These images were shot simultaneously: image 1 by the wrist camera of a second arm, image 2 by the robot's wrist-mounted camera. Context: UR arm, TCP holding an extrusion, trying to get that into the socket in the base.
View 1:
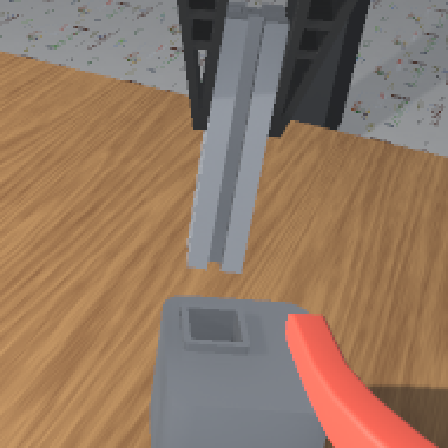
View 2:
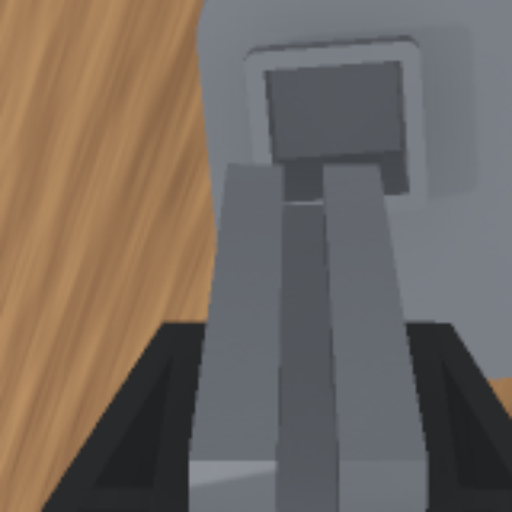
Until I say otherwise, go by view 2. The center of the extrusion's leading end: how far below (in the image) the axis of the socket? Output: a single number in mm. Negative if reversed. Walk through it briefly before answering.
Leading end at (302, 236), socket at (337, 132)
Gap along the axis ≈ 27.2 mm
Pushed straight in, it lands at (302, 166)
Its miss has a component of 33.0 px down in the image
Scale that way ≈ 8.56 px/mm
Offset = 33.0 / 8.56 = 3.9 mm
Final answer: +3.9

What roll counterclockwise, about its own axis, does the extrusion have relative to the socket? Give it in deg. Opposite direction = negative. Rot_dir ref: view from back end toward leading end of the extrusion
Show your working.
Across its leading end, its midline runs from (228, 236) to (377, 237)
Matched to the socket, that would run from (228, 242) to (377, 231)
So it's rolled about 5° clockwise
Final answer: -5
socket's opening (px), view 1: (214, 324)
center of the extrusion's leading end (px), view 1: (213, 255)
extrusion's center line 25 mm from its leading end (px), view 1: (226, 178)
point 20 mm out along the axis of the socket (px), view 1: (223, 270)
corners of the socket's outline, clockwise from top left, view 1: (187, 307), (236, 310), (242, 342), (190, 338)
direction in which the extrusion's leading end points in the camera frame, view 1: [-0.06, 0.84, 0.53]
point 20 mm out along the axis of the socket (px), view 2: (341, 180)
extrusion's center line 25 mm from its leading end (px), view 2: (304, 322)
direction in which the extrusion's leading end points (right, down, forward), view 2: [-0.03, -0.38, 0.93]
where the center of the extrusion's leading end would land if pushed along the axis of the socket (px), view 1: (201, 330)
